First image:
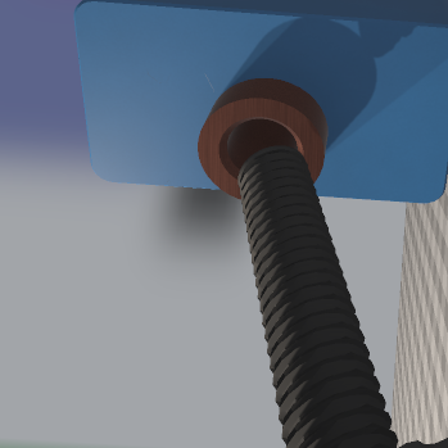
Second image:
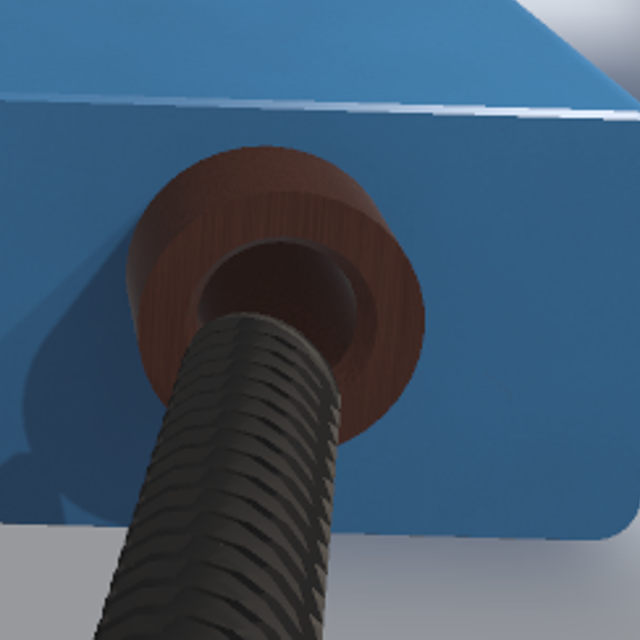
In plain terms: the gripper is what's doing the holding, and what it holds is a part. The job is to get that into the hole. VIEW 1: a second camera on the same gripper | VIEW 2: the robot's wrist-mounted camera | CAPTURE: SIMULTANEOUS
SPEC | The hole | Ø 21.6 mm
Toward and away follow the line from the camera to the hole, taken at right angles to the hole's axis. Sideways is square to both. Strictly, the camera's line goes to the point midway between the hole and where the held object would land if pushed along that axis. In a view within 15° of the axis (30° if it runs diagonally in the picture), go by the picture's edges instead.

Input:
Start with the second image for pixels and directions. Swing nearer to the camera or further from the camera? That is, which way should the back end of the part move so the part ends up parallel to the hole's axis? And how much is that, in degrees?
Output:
12 degrees further
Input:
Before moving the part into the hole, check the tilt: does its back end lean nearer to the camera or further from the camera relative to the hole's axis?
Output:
nearer
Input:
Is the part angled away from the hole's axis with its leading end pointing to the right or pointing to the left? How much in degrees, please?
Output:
17 degrees right
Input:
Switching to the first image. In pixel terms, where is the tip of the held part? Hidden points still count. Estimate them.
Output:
(272, 171)
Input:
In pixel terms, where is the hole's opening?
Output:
(261, 153)
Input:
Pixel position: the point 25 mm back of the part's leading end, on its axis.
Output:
(290, 242)
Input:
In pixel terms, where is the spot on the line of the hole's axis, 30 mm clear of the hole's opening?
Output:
(237, 227)
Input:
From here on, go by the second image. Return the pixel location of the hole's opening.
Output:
(281, 326)
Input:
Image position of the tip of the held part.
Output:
(259, 388)
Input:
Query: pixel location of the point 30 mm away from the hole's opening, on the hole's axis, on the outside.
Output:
(354, 512)
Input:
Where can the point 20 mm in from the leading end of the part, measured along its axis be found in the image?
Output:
(238, 495)
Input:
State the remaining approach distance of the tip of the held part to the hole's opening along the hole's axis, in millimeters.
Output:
9.6 mm
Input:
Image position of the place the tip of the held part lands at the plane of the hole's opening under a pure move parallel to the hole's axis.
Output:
(241, 336)
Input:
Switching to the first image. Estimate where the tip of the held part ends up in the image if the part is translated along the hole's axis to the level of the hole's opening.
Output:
(278, 150)
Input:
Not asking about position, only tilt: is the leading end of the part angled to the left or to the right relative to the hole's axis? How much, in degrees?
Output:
21 degrees left
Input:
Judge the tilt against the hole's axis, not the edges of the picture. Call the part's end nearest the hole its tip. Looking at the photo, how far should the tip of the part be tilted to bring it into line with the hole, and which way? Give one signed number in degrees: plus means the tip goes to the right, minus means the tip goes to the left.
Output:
21°
